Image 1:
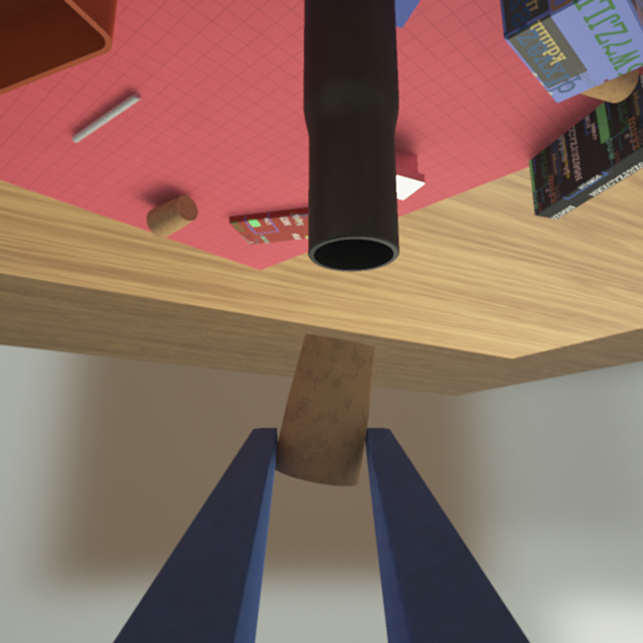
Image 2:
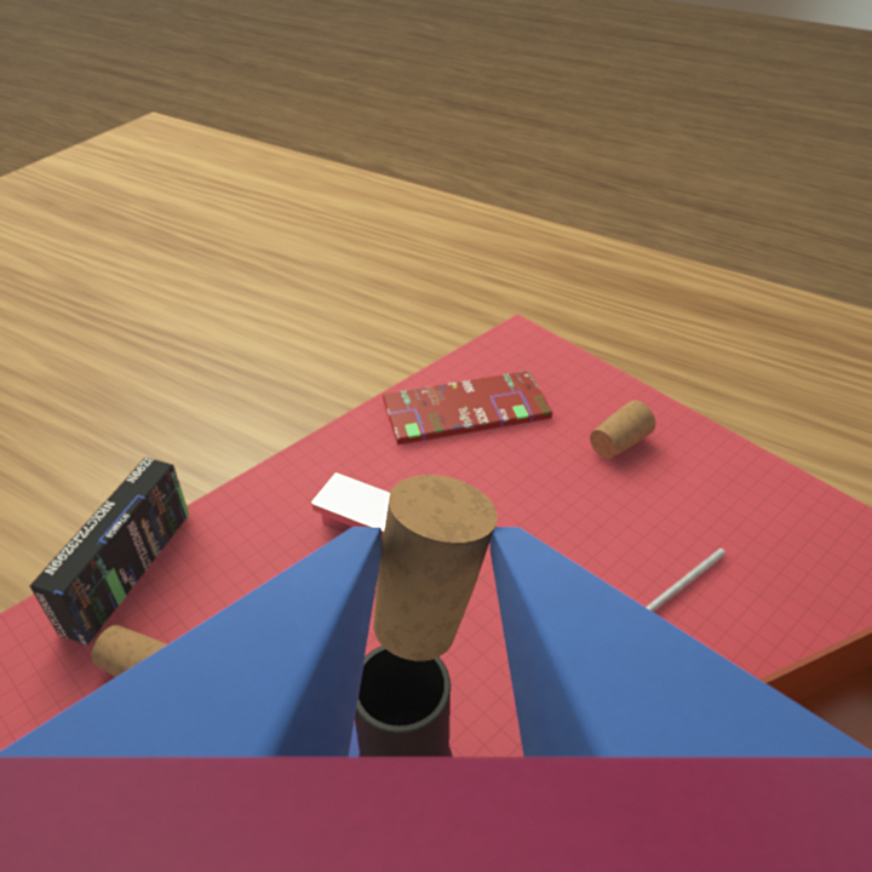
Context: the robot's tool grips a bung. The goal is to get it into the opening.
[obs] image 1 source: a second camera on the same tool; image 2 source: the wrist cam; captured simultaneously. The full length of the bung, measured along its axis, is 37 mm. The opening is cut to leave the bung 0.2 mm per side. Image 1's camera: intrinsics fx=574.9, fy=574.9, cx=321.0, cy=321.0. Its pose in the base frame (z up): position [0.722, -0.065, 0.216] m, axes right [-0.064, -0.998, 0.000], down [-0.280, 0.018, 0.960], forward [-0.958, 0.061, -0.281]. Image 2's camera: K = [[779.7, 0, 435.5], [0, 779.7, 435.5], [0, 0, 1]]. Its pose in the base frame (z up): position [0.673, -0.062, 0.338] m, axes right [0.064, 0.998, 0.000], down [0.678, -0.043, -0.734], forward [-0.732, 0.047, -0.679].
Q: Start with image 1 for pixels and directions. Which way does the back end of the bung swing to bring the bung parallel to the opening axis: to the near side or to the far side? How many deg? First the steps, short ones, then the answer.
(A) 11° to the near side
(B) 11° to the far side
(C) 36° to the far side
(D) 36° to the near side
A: If it were straight, the bung would be seen about 76° from end-on
It's seen about 87° from end-on
Its back end leans 87 - 76 = 11° to the far side, so its leading end points to the near side
Answer: A
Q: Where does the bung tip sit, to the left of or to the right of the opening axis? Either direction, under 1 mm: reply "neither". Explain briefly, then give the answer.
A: Leading end at x=340, y=340, opening at x=353, y=255
Gap along the axis ≈ 25.4 mm
Pushed straight in, it lands at x=339, y=255
Its miss has a component of 13.8 px left
Scale that way ≈ 3.46 px/mm
Offset = 13.8 / 3.46 = 4.0 mm
Answer: left
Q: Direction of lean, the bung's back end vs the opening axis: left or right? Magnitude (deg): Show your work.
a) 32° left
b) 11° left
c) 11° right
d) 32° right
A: Leading end at x=340, y=340
30 mm back along its center line: x=320, y=448
If it were straight, that would be at x=341, y=451
The difference has a component of 21.9 px left
At about 3.73 px/mm, that's 21.9 / 3.73 = 5.9 mm
Its back end leans asin(5.9 / 30) = 11° that way, so its leading end points right
Answer: b
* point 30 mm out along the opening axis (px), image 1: x=355, y=356
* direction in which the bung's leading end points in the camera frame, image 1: [0.19, -0.98, 0.07]
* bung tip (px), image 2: x=414, y=628
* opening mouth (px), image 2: x=400, y=684
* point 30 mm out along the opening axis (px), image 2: x=396, y=618
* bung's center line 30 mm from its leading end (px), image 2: x=437, y=531
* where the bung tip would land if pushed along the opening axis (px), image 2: x=415, y=683
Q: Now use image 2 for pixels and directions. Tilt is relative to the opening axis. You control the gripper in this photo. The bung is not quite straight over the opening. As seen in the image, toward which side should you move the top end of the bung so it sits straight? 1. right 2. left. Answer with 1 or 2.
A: 2
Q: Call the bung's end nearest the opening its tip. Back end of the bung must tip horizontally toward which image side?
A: Left
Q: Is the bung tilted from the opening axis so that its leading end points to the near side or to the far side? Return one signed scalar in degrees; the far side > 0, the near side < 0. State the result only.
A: -11
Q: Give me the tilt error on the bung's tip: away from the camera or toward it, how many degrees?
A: Toward the camera, 11°
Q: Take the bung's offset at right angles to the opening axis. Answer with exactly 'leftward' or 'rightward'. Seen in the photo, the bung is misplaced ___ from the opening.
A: rightward
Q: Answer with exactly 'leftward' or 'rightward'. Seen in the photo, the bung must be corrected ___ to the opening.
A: leftward
